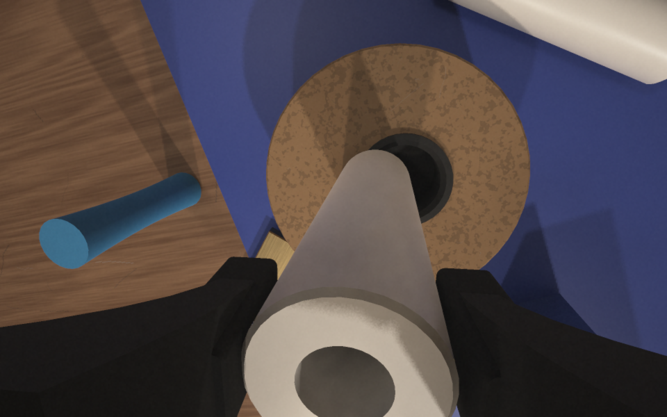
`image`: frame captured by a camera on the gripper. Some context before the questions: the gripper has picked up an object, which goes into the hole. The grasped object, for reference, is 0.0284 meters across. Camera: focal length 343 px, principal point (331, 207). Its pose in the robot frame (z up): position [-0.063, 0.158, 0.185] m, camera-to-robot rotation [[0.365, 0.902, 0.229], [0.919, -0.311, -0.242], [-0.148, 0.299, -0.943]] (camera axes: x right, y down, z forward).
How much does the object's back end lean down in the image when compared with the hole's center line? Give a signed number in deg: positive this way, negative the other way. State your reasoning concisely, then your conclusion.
Tip at (374, 184)
50 mm back along its center line: (367, 232)
If it were straight, that would be at (369, 228)
The difference has a component of 3.3 px down in the image
At about 3.48 px/mm, that's 3.3 / 3.48 = 0.9 mm
Its back end leans asin(0.9 / 50) = 1° that way, so its tip points up in the image
Final answer: 1

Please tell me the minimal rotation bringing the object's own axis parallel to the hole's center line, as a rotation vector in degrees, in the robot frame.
[-1, -1, 0]

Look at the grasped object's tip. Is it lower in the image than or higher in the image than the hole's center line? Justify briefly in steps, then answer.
Tip at (374, 184), hole at (403, 182)
Gap along the axis ≈ 1.5 mm
Pushed straight in, it lands at (374, 183)
Its miss has a component of 2.6 px down in the image
Scale that way ≈ 2.4 px/mm
Offset = 2.6 / 2.4 = 1.1 mm
Final answer: lower

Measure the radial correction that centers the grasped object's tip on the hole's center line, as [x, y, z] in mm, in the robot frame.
[3.3, 11.1, 0.0]

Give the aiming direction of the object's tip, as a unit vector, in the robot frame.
[-0.01, 0.01, -1.00]

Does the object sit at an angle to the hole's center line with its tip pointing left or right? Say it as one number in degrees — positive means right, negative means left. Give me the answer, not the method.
0

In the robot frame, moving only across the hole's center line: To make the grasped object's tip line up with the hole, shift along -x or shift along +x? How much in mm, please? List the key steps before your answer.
Move right ≈ 11.5 mm, along [0.37, 0.93, 0.00]
Move down in the image ≈ -1.1 mm, along [0.93, -0.37, 0.00]
x: 11.5 × 0.37 + -1.1 × 0.93 = 3.2 mm
Final answer: 3.2 mm +x

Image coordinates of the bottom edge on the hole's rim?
(401, 216)

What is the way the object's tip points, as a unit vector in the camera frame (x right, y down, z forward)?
[0.16, -0.32, 0.94]

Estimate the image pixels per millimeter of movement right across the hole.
2.5

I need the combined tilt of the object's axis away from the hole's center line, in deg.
1

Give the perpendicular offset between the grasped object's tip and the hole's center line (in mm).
11.6
